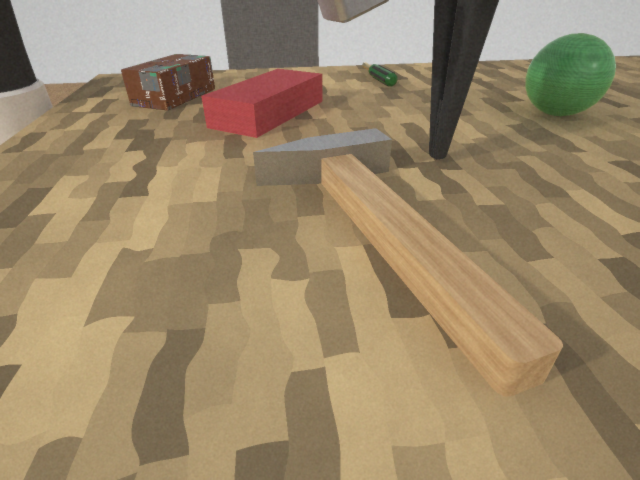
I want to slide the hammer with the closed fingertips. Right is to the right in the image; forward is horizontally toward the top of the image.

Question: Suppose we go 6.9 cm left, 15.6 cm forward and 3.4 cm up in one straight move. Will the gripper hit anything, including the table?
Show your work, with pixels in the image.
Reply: Path of the gripper's tip: [437, 156] to [332, 59]
Height above the table: 0.4 cm to 3.8 cm
Nothing is in the way.
Answer: No.
